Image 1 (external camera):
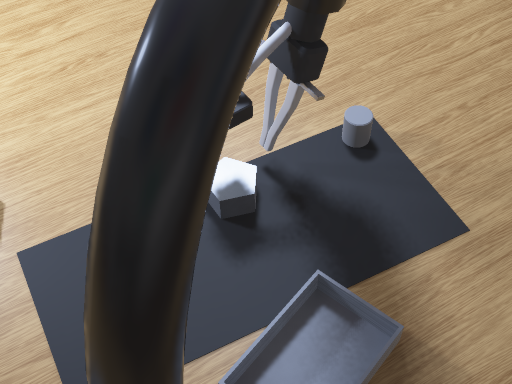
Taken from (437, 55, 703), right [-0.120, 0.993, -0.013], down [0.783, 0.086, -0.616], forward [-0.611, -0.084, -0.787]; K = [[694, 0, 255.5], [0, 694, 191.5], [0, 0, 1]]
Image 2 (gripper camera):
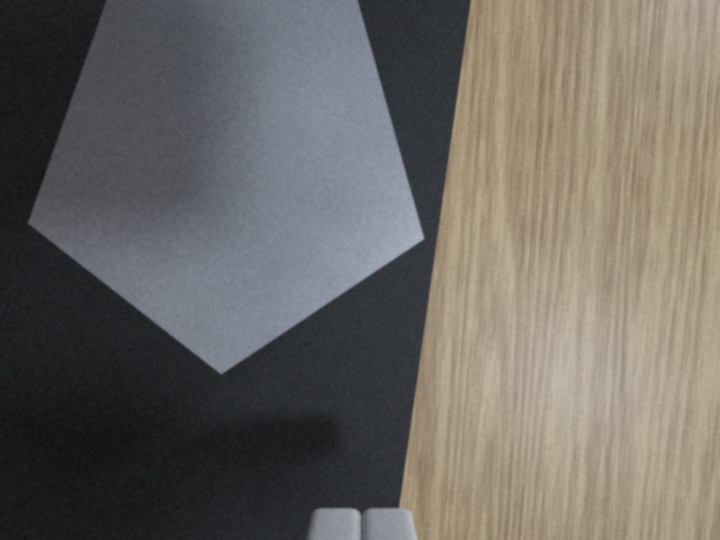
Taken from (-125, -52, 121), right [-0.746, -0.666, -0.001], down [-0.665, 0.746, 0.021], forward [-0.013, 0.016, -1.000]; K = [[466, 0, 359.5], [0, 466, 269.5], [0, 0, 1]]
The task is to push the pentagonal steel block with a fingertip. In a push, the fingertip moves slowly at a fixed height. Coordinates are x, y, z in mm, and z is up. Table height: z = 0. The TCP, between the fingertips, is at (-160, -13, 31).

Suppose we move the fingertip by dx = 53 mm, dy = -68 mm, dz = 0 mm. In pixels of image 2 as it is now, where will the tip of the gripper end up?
(390, 85)

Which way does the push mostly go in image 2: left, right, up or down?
up

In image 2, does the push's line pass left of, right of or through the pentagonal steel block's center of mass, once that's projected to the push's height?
Right of it

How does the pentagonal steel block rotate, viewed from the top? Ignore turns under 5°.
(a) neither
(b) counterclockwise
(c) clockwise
b
